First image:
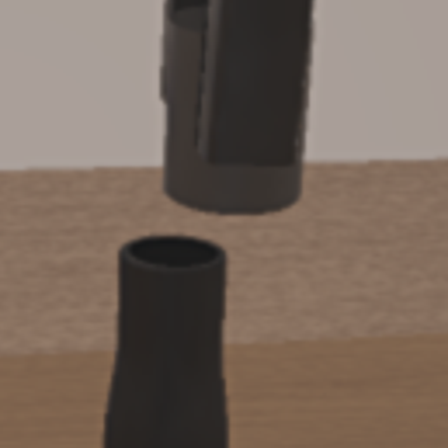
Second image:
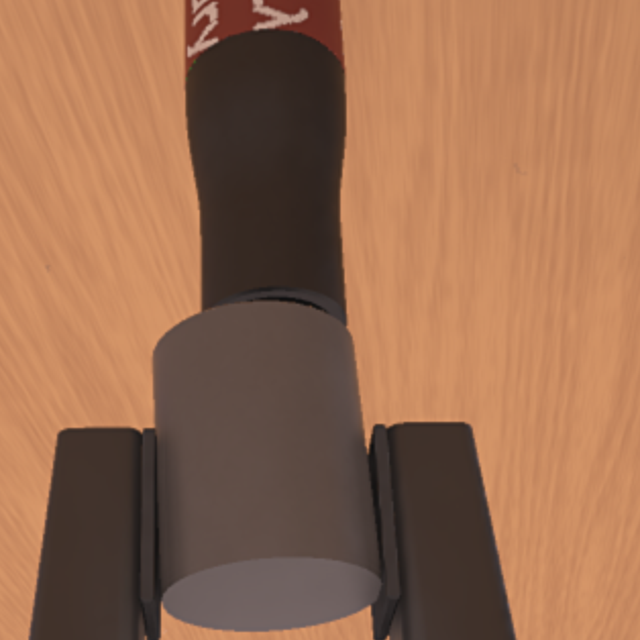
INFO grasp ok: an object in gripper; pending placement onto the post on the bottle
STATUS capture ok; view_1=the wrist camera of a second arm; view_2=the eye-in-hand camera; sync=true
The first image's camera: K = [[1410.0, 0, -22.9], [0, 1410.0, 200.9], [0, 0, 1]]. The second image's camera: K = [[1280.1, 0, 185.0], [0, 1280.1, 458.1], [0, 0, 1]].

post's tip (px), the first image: x=173, y=251
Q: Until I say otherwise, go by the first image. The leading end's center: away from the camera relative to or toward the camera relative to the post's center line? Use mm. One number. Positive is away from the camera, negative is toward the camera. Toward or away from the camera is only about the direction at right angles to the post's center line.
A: 4.4
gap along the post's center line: 8.0 mm
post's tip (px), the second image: x=274, y=329
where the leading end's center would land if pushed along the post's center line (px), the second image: x=250, y=285
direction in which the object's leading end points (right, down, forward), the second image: [-0.05, -0.90, 0.43]
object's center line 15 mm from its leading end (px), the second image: x=263, y=493
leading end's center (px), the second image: x=252, y=353
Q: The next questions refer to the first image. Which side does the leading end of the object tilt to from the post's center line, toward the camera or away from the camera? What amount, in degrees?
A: away, 2 degrees
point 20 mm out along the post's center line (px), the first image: x=178, y=116
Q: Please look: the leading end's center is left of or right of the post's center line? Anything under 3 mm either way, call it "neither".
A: right
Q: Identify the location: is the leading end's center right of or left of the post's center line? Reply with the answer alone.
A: right
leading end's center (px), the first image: x=231, y=191
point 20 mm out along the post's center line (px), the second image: x=280, y=500
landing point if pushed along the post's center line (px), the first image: x=228, y=243
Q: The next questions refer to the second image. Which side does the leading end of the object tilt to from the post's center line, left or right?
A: left
